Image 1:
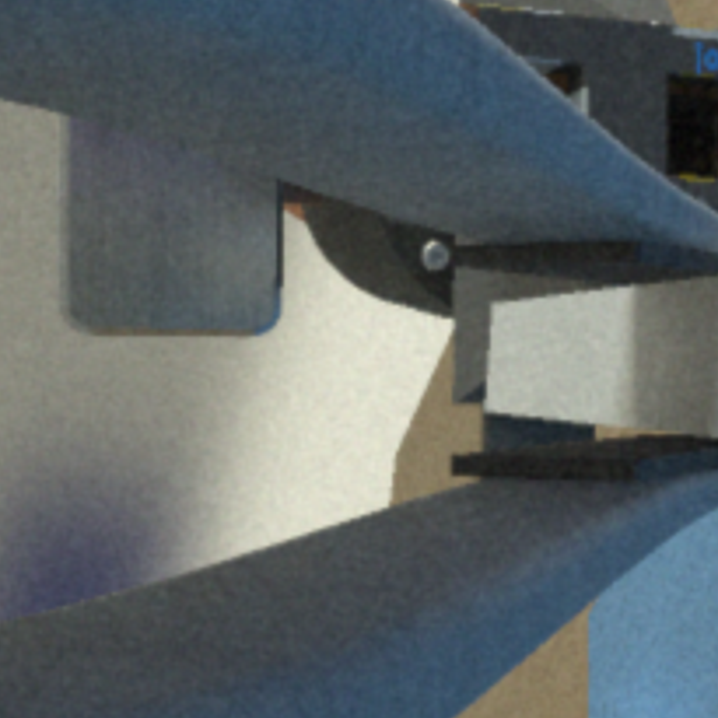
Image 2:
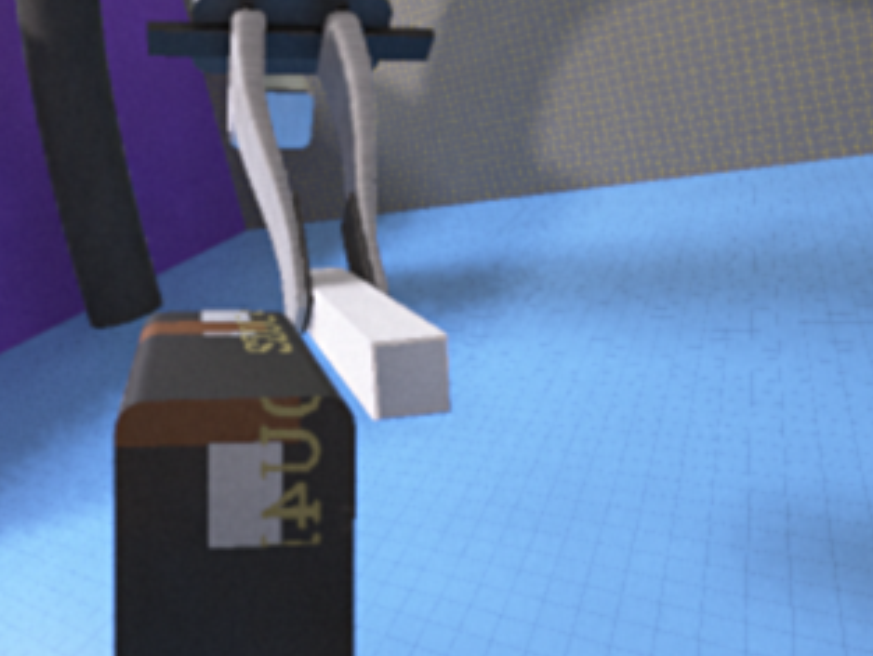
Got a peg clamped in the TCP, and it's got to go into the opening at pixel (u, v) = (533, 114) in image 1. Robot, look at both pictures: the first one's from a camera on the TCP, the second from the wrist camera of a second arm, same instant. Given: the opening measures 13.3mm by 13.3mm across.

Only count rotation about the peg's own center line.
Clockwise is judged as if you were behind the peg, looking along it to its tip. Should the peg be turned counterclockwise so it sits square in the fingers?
Yes
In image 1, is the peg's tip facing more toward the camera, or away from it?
Away
